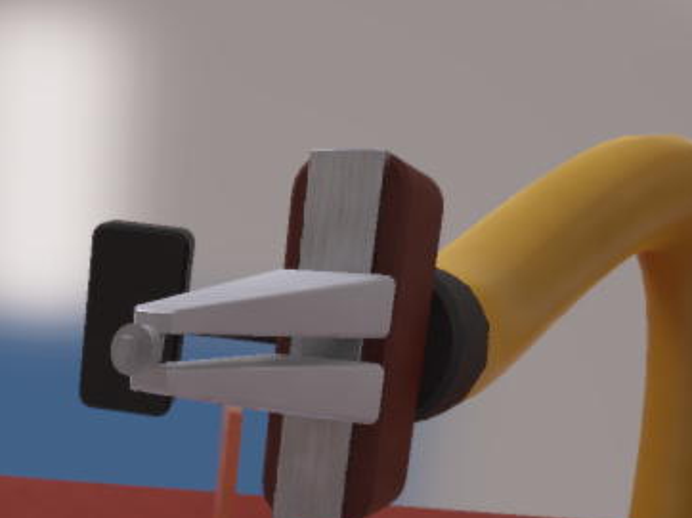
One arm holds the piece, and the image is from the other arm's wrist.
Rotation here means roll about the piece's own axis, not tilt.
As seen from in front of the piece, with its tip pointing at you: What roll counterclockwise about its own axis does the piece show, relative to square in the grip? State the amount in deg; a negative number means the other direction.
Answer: -6

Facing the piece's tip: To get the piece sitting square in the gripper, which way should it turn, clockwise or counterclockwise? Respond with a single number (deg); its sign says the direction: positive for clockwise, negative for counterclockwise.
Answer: -6
